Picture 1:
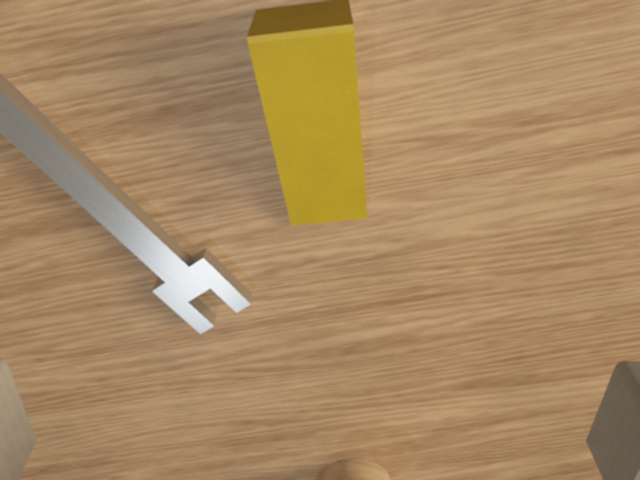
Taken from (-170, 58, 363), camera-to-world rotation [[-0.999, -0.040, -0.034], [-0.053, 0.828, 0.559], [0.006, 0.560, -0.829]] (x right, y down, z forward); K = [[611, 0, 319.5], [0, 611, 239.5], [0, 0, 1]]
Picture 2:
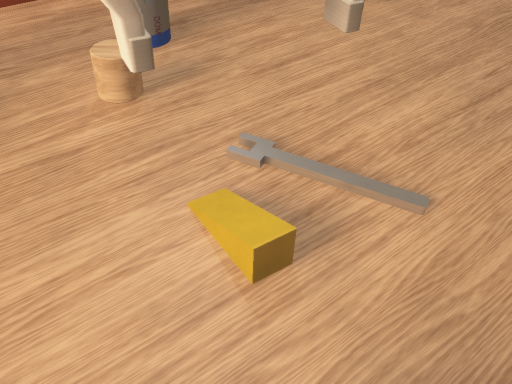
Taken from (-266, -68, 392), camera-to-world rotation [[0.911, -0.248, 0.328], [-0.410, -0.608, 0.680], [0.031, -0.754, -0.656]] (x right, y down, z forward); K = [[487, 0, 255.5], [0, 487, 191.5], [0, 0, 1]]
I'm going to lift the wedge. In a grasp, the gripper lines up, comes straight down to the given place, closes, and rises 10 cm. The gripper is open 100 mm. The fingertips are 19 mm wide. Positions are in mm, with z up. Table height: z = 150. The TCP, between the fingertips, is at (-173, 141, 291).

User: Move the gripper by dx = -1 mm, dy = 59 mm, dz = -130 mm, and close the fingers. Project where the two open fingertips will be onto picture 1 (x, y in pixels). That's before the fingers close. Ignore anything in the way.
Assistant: (186, 250) and (433, 251)

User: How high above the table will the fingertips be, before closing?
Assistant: 11 mm

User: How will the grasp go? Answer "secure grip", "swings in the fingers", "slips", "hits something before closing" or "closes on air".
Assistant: closes on air

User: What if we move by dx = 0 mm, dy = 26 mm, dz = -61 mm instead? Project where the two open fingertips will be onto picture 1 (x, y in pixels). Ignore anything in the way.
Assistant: (130, 294) and (487, 296)

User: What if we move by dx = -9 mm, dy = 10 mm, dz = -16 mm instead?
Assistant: (111, 376) and (597, 377)
